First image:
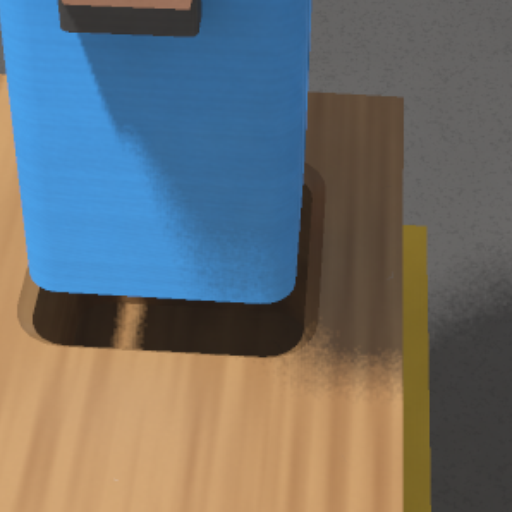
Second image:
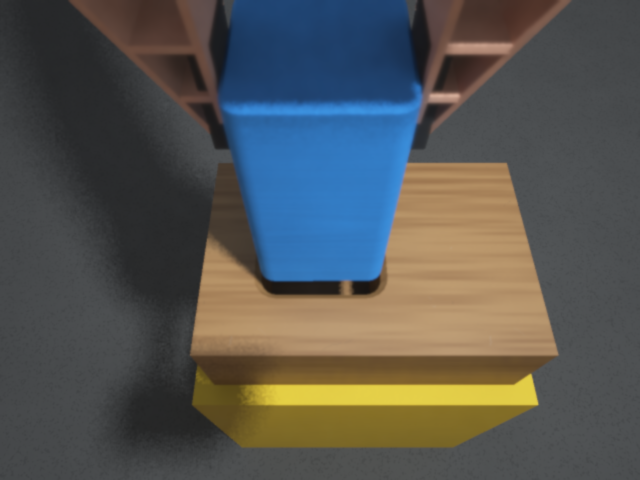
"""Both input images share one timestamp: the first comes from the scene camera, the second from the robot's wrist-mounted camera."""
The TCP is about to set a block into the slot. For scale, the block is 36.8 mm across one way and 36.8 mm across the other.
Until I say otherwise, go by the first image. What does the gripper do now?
It's lined up and straight, so guide it straight in.
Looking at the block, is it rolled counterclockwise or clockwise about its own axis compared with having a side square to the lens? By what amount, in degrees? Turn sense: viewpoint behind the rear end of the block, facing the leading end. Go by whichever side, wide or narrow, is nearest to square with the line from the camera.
8° clockwise
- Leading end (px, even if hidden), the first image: [173, 211]
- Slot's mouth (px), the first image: [178, 244]
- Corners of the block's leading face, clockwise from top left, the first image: [73, 128], [300, 141], [287, 305], [32, 290]
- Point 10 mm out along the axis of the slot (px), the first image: [177, 194]
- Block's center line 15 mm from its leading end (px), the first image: [171, 131]
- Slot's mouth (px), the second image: [320, 239]
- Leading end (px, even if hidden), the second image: [320, 230]
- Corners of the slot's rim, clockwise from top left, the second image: [266, 193], [374, 193], [382, 292], [259, 292]
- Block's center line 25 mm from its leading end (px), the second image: [320, 182]
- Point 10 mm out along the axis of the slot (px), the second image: [320, 223]
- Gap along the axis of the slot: 6.7 mm
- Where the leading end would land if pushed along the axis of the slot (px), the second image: [320, 241]
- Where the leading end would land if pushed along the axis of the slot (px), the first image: [174, 244]
